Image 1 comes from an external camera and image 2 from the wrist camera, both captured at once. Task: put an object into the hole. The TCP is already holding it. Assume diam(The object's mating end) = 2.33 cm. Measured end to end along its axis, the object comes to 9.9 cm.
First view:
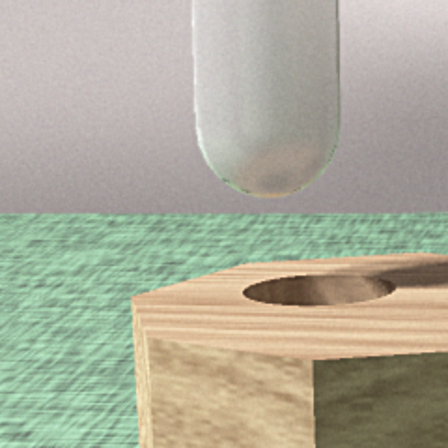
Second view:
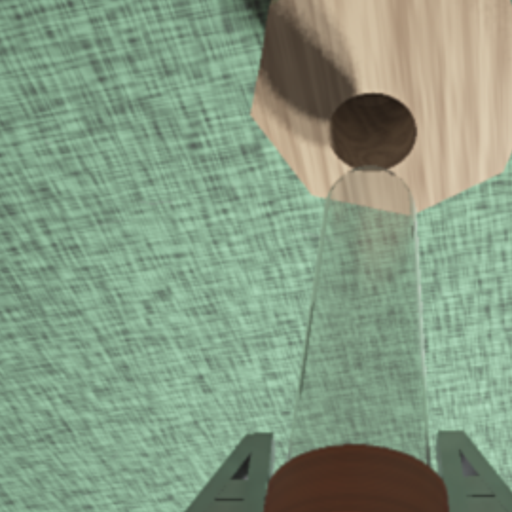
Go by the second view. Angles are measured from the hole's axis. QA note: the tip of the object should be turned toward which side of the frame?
Left
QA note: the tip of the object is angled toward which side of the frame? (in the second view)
Right
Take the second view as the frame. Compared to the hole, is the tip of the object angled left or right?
Right.
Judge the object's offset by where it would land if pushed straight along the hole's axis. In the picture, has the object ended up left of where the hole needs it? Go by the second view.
Yes
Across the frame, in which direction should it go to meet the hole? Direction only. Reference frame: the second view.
right
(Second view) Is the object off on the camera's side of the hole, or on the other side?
the other side
